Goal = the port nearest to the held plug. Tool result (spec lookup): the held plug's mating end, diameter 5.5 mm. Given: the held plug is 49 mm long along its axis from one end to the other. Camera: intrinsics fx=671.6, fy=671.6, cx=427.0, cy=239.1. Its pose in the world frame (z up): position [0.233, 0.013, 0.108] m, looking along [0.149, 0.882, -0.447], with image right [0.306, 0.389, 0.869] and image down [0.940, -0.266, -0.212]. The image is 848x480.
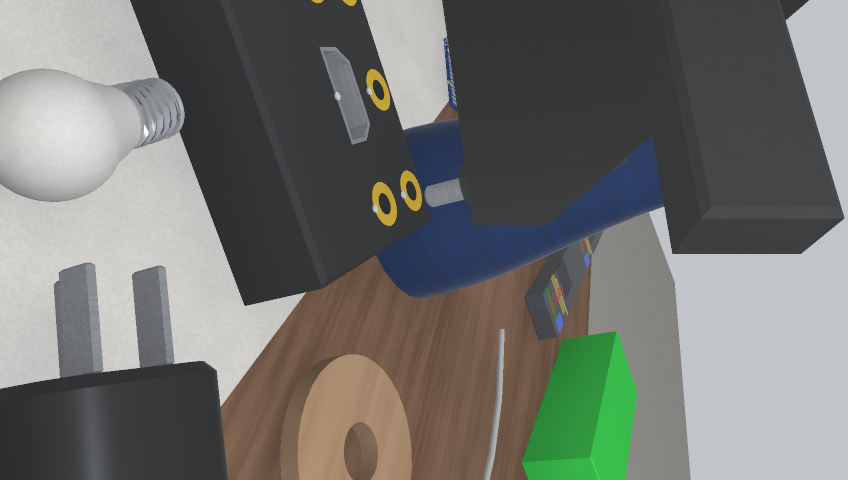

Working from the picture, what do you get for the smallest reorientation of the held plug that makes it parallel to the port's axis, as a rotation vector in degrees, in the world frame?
[3, -1, 0]

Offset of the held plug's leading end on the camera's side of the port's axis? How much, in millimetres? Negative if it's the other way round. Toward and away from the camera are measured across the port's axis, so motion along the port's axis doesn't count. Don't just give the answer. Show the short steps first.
Tip at (427, 197), port at (384, 203)
Gap along the axis ≈ 10.9 mm
Pushed straight in, it lands at (391, 207)
Its miss has a component of 5.3 px away from the camera
Scale that way ≈ 1.88 px/mm
Offset = 5.3 / 1.88 = 2.8 mm
So: -2.8

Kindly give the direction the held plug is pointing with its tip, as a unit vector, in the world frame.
[-0.02, -0.06, -1.00]

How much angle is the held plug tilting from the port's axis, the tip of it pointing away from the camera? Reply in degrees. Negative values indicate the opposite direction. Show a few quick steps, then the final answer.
Tip at (427, 197)
10 mm back along its center line: (463, 188)
If it were straight, that would be at (462, 187)
The difference has a component of 1.0 px away from the camera
At about 1.55 px/mm, that's 1.0 / 1.55 = 0.6 mm
Its rear end leans asin(0.6 / 10) = 3° that way, so its tip points toward the camera
So: -3

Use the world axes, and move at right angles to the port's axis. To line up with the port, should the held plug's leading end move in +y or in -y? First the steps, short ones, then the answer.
Move down in the image ≈ -1.3 mm, along [1.00, -0.10, 0.00]
Move away from the camera ≈ -2.8 mm, along [0.10, 1.00, 0.00]
y: -1.3 × -0.1 + -2.8 × 1.0 = -2.7 mm
So: -y

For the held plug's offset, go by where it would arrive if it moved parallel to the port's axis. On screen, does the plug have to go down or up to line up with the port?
Up

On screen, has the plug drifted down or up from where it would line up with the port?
Down

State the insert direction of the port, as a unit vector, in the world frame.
[0.00, 0.00, -1.00]

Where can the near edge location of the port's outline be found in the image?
(379, 205)

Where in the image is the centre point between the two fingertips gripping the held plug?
(507, 185)

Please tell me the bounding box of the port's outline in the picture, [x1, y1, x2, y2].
[378, 193, 390, 214]

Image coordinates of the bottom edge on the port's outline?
(387, 214)

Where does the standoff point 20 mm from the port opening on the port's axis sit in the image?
(453, 184)
